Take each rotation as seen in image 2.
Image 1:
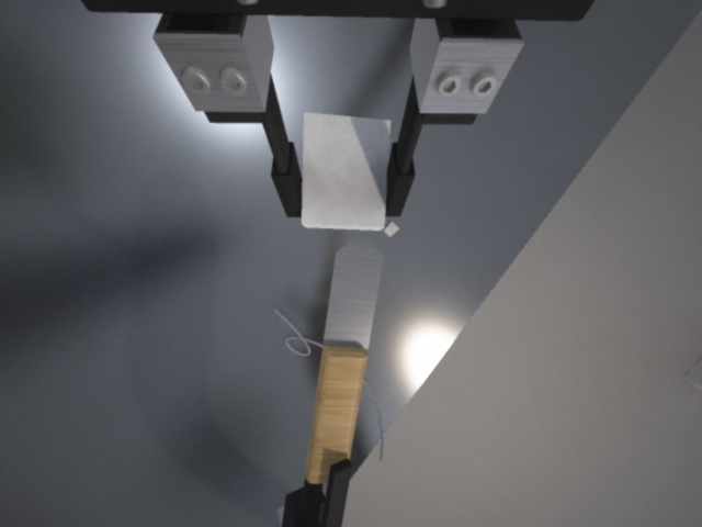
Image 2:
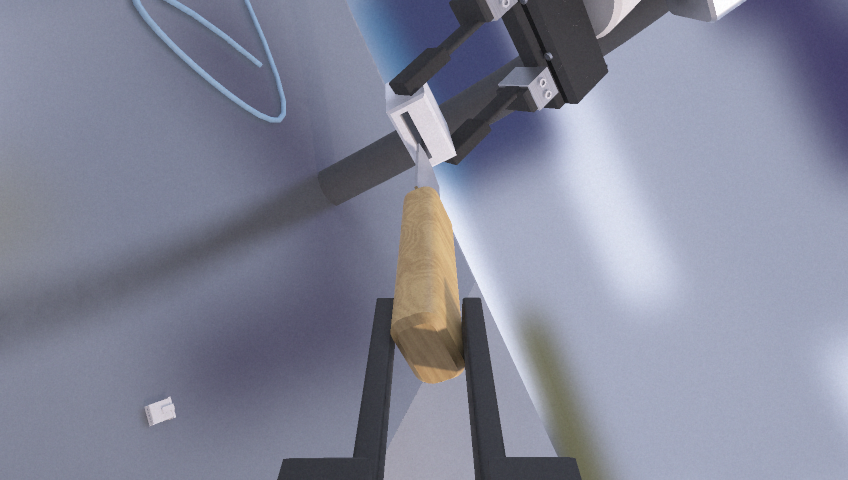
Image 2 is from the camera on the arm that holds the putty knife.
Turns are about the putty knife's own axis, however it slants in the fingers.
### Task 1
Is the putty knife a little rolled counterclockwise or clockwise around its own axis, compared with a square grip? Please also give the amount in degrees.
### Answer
23 degrees counterclockwise
